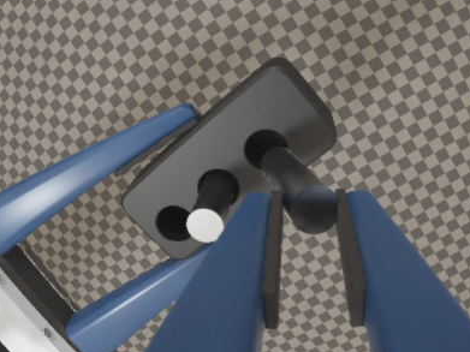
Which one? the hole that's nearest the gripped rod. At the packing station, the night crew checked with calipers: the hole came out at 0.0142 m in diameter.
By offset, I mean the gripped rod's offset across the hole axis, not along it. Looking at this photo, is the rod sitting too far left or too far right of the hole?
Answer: It's sitting too far right.
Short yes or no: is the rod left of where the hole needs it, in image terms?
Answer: No
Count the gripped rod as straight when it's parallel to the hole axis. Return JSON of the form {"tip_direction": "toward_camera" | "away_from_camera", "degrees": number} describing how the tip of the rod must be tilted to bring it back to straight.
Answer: {"tip_direction": "toward_camera", "degrees": 10}
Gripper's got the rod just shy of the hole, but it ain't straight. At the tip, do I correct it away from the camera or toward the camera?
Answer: Toward
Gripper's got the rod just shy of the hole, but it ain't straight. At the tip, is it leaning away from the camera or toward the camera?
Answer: Away
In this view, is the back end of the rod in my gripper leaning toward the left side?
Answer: No
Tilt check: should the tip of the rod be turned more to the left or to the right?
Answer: right
